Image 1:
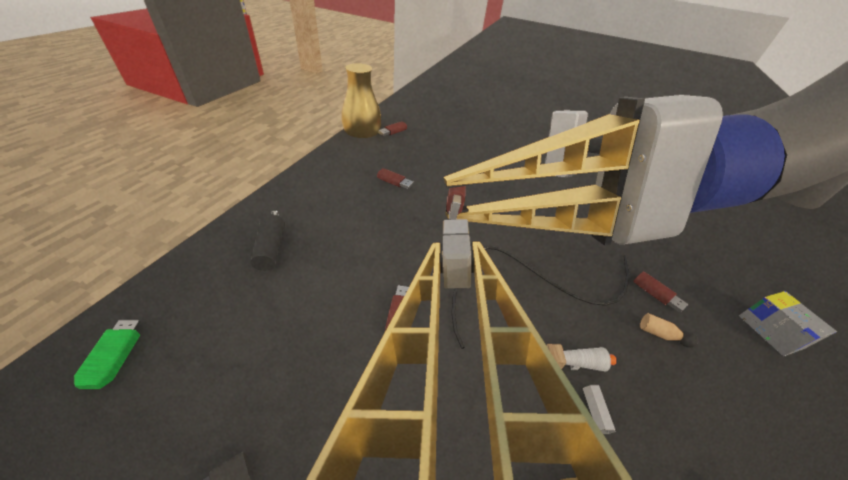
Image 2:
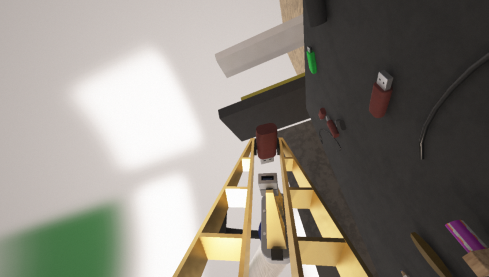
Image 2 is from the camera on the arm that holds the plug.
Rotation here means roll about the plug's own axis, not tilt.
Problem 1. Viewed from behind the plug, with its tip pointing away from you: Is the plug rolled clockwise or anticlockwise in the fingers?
anticlockwise
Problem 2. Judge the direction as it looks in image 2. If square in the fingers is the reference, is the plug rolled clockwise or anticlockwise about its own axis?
anticlockwise
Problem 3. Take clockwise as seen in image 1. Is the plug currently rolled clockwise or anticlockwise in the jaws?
clockwise
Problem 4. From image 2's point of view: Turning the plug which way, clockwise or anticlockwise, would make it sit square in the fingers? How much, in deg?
15° clockwise
